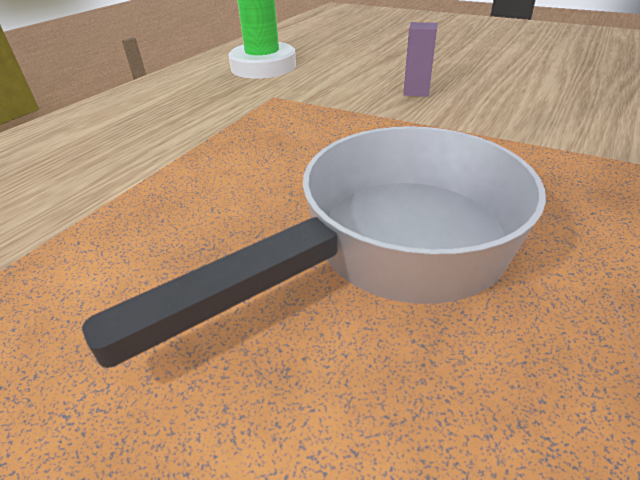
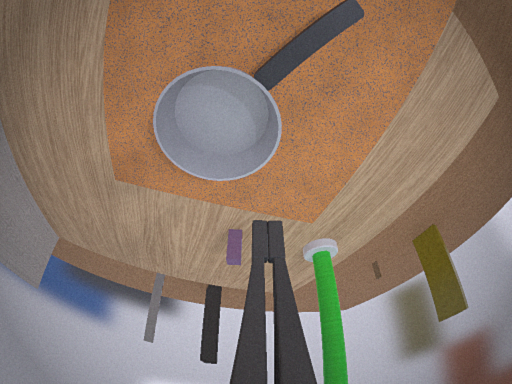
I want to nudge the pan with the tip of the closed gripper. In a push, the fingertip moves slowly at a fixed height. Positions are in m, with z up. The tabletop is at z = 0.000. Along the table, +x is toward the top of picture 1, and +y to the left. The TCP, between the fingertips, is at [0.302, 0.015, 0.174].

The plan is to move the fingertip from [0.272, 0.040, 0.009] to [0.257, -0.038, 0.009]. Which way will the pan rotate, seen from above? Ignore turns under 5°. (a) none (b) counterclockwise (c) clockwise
b
